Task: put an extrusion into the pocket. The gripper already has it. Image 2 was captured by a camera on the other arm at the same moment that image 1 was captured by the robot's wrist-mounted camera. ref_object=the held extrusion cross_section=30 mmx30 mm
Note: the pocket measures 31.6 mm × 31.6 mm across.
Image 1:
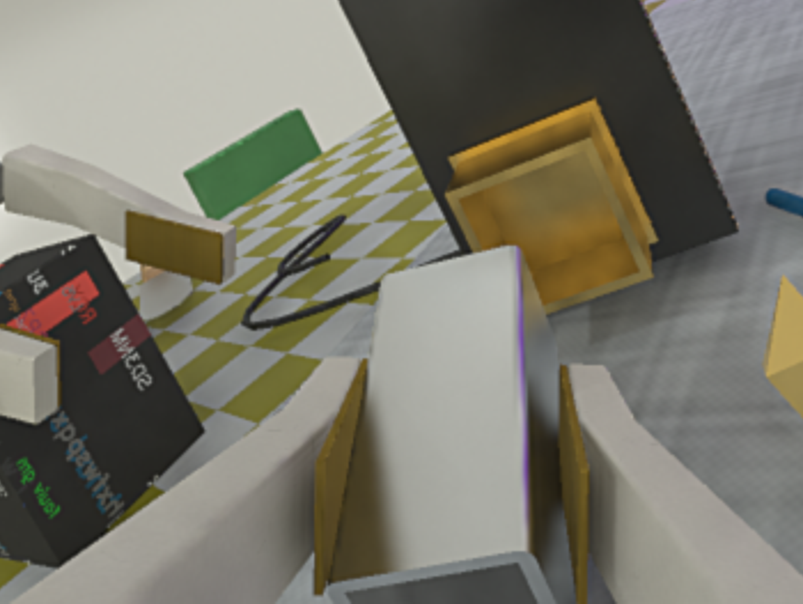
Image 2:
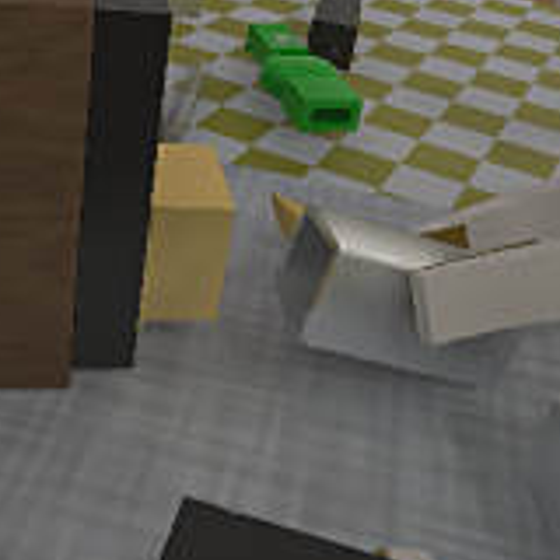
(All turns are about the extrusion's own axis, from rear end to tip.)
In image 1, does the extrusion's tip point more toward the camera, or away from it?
away
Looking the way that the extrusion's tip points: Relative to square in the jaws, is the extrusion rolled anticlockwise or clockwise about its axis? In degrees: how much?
18 deg anticlockwise
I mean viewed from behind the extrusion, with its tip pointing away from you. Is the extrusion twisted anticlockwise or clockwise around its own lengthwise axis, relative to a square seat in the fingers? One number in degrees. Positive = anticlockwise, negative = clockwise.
18
